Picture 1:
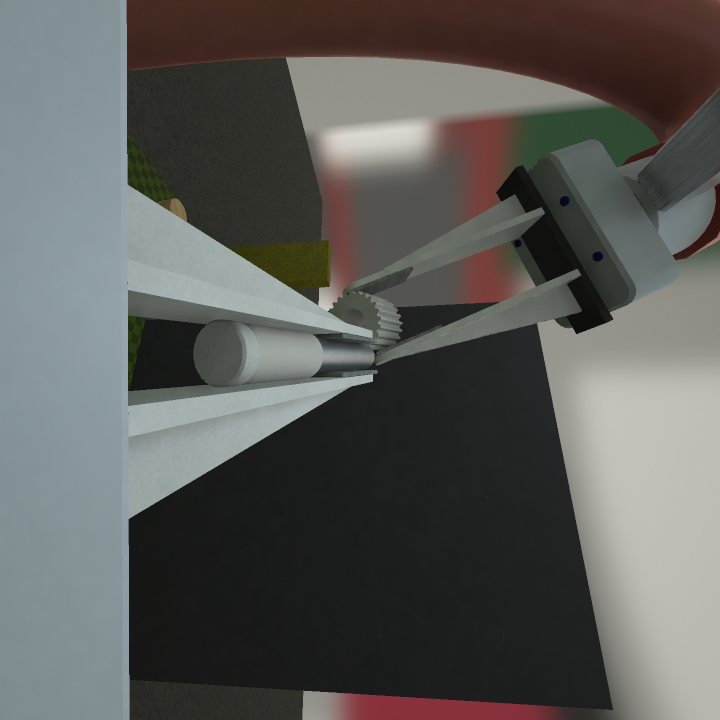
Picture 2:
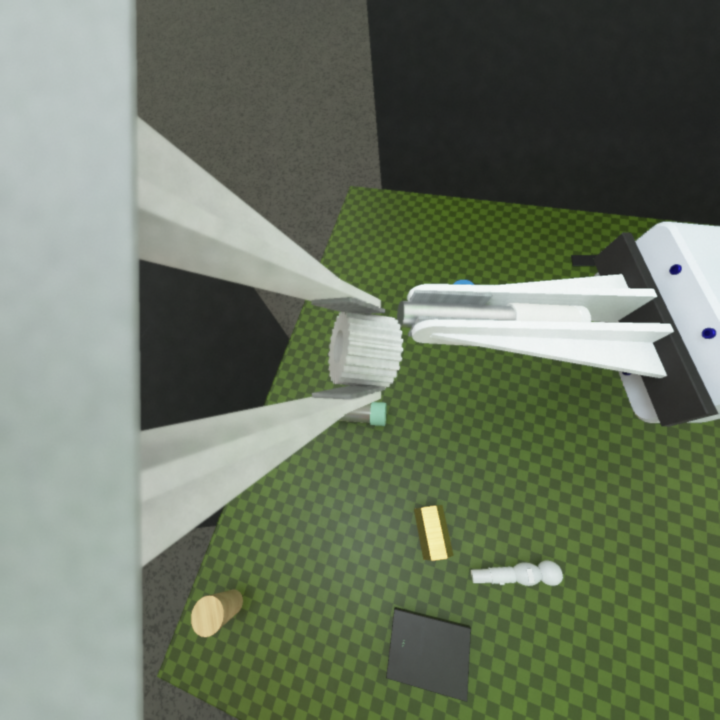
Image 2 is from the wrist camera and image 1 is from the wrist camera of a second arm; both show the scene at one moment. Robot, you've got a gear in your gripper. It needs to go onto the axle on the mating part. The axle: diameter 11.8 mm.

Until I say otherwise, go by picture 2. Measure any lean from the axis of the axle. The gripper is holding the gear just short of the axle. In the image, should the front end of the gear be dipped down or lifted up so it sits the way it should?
up

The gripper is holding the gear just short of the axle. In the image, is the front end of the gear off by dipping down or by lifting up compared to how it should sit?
down

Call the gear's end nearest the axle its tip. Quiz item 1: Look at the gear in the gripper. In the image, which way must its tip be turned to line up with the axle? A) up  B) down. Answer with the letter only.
A

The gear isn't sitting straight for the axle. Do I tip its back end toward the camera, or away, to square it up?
Away

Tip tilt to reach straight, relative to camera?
9° toward the camera.

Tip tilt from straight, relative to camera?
9° away from the camera.

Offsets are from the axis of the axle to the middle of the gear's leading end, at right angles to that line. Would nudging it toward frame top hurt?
No
